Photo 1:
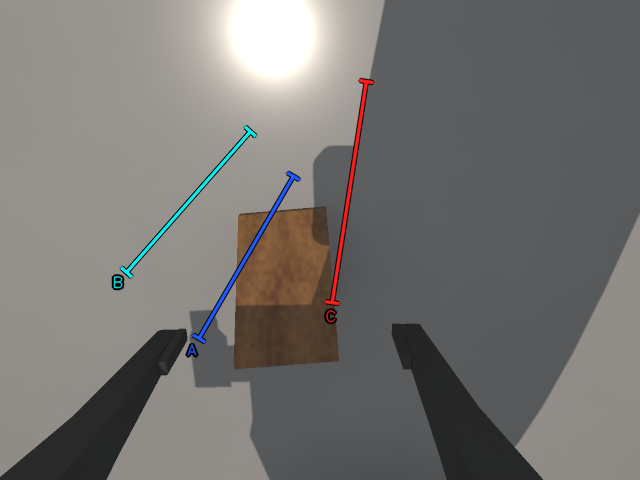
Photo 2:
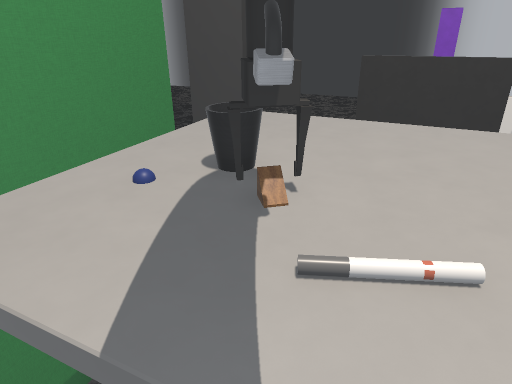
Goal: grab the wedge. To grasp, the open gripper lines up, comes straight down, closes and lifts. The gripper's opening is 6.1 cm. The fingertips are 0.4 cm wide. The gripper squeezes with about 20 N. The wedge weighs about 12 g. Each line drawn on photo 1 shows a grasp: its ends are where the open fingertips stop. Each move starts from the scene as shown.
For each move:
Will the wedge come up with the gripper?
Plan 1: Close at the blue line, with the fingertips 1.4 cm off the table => No
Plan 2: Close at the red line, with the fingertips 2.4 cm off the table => No
